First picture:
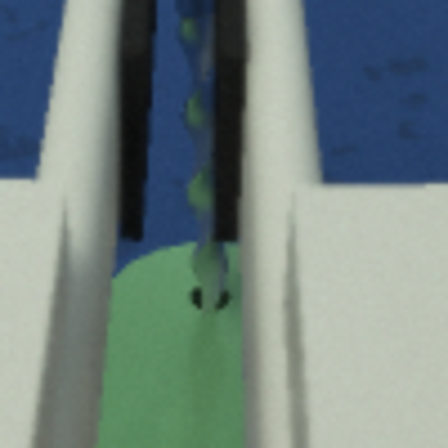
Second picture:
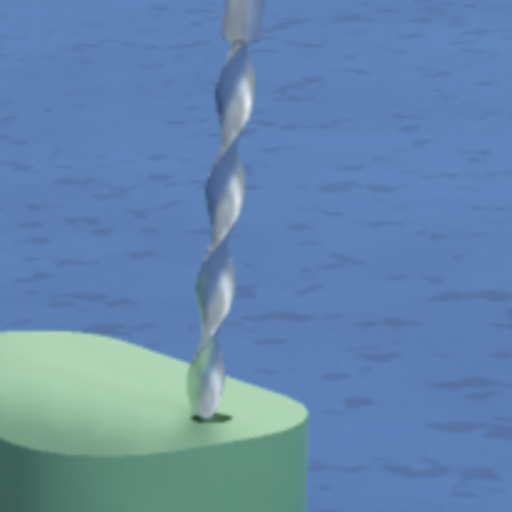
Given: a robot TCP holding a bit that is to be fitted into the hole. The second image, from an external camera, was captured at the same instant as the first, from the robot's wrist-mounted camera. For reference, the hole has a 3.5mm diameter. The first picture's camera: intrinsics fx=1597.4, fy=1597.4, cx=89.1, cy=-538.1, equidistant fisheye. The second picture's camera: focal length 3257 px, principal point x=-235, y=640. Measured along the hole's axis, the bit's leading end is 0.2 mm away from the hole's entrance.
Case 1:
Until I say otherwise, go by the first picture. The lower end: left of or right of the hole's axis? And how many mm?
0.1 mm right

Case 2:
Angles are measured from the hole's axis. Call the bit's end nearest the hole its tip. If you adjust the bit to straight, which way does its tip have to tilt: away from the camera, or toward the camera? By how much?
Away from the camera, 4 degrees

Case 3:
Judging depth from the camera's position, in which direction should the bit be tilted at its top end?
Toward the camera's position

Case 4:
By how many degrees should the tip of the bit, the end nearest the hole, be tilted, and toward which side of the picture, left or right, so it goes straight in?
4° to the left

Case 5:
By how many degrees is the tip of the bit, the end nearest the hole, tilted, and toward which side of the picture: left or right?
4° to the right

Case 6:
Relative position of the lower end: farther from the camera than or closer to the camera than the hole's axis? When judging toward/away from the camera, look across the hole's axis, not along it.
Closer

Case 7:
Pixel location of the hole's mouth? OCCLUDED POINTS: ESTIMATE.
x=210, y=297

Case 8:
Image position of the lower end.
x=210, y=304

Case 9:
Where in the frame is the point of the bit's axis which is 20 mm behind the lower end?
x=202, y=124

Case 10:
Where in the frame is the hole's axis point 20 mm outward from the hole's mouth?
x=218, y=127

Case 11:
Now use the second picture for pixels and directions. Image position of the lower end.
x=202, y=413

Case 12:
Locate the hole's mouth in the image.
x=211, y=418

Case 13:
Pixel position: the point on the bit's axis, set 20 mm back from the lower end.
x=226, y=176

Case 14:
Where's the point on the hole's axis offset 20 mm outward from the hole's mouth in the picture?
x=213, y=180

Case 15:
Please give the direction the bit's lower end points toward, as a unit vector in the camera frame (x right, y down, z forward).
[-0.06, 0.94, 0.32]

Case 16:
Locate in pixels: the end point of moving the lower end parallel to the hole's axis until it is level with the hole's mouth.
x=202, y=415

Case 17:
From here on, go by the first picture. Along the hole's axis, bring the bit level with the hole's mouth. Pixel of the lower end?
x=210, y=306

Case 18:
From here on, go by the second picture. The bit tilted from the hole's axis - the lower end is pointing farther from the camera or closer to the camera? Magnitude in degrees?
0 deg
